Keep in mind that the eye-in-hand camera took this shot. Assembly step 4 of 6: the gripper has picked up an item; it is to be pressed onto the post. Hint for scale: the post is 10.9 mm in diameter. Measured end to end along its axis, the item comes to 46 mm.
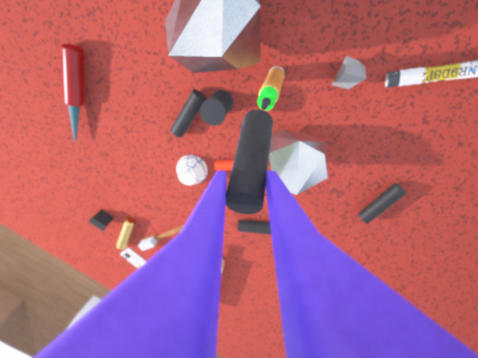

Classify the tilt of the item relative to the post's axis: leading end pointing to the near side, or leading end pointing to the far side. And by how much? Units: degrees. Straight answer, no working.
Near side, 18°
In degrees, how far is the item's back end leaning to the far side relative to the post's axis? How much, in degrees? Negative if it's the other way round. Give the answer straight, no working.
18
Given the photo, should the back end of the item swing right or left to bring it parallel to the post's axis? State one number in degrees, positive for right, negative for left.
-7
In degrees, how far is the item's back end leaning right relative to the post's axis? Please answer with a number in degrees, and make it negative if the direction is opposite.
7
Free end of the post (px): [264, 106]
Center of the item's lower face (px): [258, 121]
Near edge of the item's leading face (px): [263, 110]
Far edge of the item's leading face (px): [253, 132]
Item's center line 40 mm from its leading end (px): [245, 190]
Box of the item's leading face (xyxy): [243, 109, 273, 133]
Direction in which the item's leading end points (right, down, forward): [0.16, -0.78, 0.61]
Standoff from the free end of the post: 25 mm
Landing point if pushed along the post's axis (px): [264, 106]
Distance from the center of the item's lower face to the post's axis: 0 mm
